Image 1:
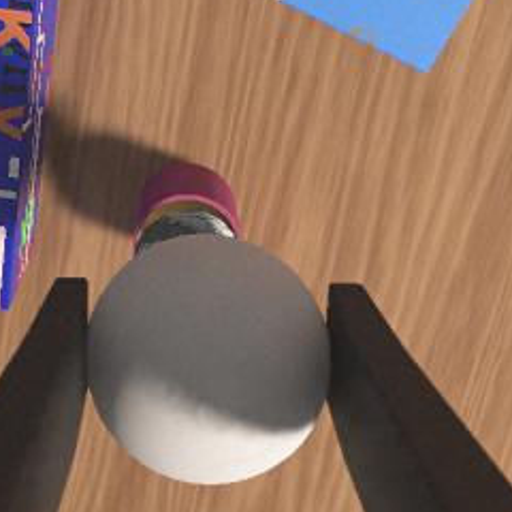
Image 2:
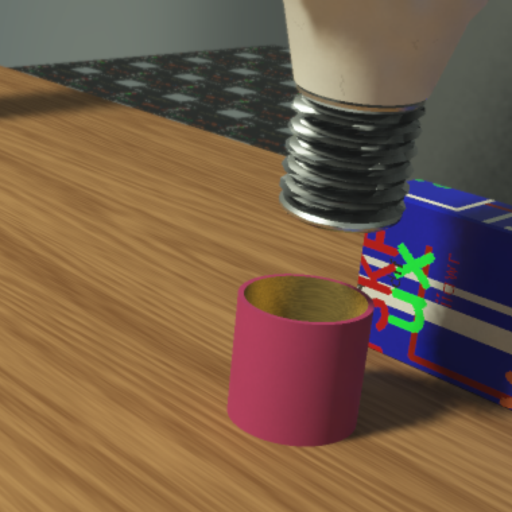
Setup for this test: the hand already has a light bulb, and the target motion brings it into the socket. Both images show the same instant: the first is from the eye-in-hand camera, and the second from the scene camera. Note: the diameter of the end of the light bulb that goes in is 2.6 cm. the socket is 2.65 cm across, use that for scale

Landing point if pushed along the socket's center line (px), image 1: (185, 228)
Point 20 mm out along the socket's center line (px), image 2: (316, 208)
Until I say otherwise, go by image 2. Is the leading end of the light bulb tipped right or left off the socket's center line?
Left
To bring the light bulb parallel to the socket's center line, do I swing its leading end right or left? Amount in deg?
2° right
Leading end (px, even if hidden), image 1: (185, 260)
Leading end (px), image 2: (339, 209)
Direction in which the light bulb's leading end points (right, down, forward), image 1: [0.01, -0.22, 0.97]
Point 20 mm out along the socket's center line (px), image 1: (187, 278)
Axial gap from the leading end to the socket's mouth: 21.0 mm
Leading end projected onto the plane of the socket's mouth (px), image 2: (326, 304)
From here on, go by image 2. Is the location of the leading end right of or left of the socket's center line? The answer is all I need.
Right
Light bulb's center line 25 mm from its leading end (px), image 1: (193, 297)
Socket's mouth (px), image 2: (305, 297)
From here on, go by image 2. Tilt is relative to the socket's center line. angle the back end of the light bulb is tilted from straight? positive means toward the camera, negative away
+5°
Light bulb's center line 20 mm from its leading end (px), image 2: (356, 114)
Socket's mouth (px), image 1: (187, 247)
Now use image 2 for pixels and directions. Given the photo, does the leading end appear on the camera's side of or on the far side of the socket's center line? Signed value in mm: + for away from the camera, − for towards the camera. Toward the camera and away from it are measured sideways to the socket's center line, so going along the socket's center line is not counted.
-2.2
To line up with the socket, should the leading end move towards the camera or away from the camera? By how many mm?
2.2 mm away
